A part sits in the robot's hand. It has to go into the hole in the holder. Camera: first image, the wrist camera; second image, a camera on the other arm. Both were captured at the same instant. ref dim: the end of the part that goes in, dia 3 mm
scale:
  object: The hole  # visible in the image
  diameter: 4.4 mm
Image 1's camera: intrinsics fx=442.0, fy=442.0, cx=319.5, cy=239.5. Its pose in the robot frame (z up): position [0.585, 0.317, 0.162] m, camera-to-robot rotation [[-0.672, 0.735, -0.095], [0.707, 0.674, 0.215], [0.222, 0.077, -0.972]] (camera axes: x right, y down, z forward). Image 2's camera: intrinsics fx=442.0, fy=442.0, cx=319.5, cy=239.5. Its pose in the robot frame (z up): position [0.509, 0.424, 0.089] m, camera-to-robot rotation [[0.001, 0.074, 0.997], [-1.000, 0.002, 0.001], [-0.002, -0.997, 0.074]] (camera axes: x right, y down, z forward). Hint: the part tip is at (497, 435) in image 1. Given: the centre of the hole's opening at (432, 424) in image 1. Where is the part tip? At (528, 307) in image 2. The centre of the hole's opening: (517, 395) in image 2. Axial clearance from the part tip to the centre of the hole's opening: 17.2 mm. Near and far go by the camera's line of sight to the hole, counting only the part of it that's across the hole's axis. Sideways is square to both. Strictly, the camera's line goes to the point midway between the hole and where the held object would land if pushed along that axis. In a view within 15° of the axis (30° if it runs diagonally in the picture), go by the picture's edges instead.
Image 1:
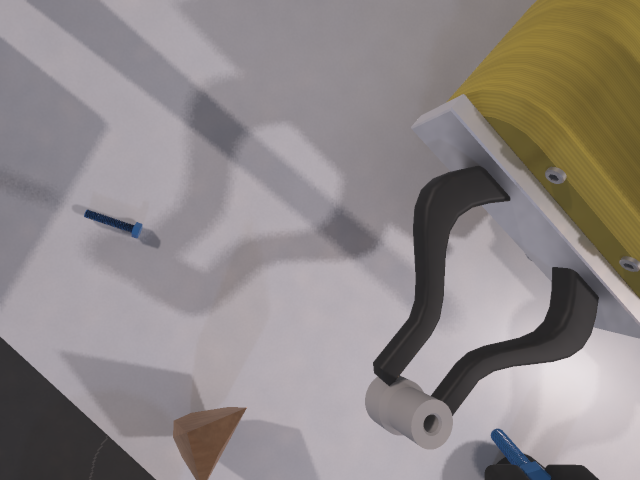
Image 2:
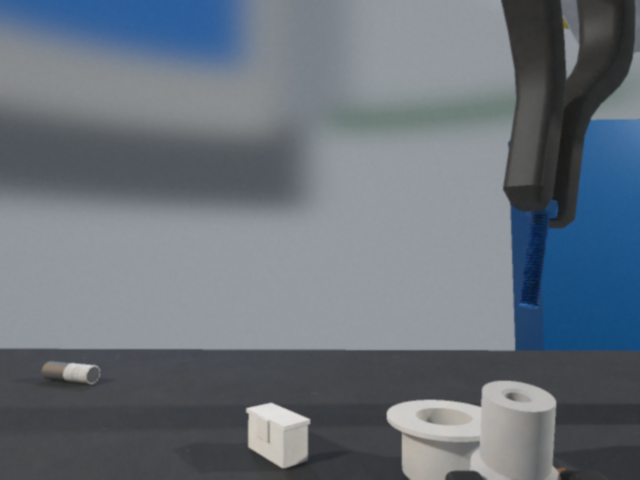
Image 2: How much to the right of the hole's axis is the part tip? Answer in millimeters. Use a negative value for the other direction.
+0.9
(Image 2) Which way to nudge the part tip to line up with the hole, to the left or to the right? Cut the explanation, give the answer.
left
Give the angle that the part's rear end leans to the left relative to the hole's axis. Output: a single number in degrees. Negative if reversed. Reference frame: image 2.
-4
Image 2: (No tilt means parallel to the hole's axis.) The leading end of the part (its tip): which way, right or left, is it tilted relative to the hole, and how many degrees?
Left, 4°
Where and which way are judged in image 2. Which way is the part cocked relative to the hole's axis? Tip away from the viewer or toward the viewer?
toward
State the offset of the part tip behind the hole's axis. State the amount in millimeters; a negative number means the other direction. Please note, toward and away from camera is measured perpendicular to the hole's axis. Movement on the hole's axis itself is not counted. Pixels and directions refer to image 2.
-5.2
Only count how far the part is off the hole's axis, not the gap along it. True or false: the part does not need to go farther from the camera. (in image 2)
False
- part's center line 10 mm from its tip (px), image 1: (517, 459)
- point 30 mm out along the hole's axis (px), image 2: (526, 225)
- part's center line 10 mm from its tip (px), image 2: (536, 247)
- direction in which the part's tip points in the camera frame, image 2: [-0.22, 0.96, -0.19]
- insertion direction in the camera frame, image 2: [0.00, 0.99, 0.11]
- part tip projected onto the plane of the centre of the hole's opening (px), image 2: (523, 409)
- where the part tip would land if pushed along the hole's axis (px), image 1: (447, 410)
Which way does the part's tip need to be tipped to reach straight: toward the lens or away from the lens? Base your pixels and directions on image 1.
Toward the lens, by 16°.
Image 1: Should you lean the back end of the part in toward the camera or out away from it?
away
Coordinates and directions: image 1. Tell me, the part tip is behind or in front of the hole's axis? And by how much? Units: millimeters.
behind, 2.4 mm
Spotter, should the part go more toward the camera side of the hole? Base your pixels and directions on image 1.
Yes
